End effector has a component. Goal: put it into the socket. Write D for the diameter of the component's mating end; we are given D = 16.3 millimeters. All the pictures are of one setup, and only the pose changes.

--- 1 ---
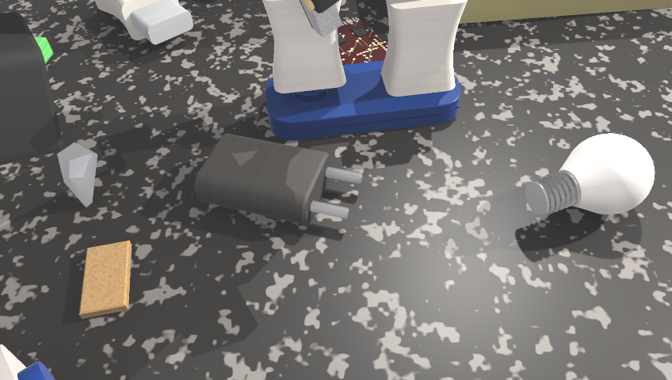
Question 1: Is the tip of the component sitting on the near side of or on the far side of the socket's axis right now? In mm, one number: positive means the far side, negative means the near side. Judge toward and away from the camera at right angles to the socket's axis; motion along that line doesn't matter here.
0.0
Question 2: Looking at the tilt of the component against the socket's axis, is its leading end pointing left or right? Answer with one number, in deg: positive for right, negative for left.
0
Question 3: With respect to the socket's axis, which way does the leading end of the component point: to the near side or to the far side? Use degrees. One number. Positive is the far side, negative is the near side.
0
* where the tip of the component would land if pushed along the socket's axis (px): (310, 90)
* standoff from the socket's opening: 3.0 mm

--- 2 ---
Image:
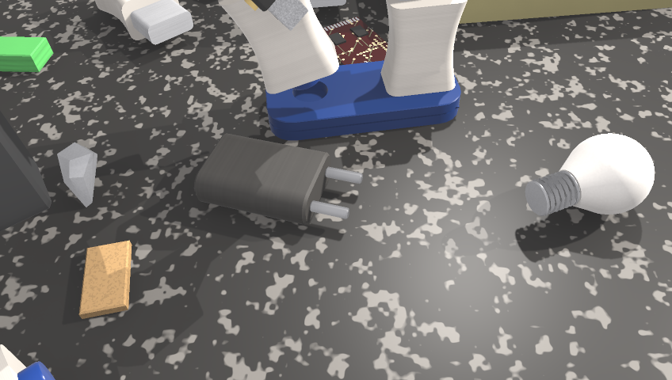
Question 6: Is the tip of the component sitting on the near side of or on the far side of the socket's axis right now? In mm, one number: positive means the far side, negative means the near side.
-11.5
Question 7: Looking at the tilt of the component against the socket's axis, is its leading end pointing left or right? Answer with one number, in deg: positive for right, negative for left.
15
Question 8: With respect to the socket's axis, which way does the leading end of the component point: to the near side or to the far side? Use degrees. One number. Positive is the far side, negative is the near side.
3
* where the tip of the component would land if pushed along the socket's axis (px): (307, 106)
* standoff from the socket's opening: 16.1 mm

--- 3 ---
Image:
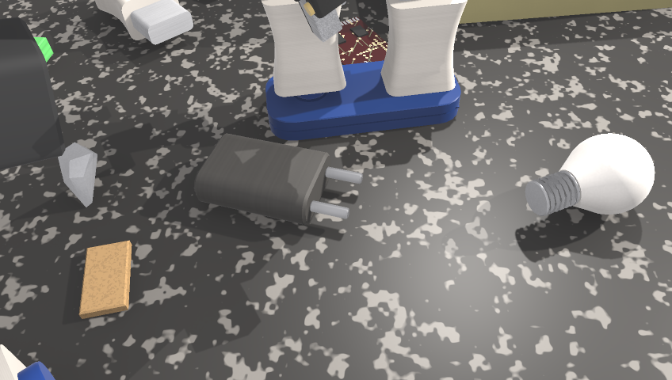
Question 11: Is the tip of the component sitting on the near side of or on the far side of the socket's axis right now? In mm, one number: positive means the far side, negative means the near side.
0.0
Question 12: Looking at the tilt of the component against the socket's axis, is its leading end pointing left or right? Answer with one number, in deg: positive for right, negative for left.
0
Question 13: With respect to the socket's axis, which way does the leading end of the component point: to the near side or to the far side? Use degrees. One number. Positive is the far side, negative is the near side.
0
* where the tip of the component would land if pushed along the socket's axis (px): (310, 90)
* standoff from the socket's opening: 1.2 mm

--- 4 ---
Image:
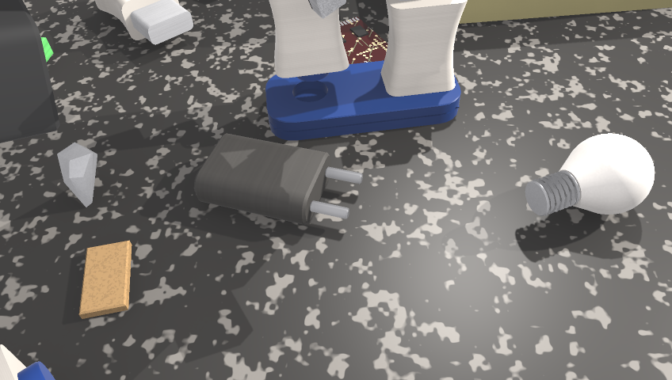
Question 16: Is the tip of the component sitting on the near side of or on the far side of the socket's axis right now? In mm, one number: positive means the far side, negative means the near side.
0.7
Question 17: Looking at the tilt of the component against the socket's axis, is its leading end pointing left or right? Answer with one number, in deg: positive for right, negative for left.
1
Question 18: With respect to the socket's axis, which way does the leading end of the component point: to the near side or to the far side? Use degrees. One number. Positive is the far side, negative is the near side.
-3
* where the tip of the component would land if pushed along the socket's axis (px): (313, 89)
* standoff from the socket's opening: 9.9 mm

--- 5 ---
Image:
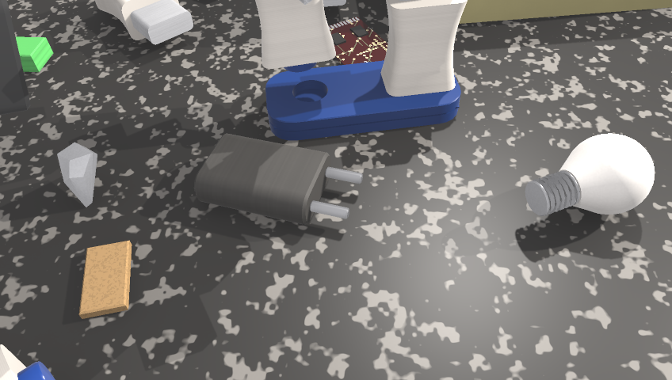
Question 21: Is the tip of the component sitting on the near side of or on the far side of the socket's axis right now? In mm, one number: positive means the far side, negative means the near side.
2.1
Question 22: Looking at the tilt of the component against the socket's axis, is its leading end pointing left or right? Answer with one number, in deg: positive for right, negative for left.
3
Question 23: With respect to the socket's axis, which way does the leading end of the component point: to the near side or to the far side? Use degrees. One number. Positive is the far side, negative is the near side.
-4
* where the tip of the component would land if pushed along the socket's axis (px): (302, 88)
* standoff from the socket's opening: 14.3 mm
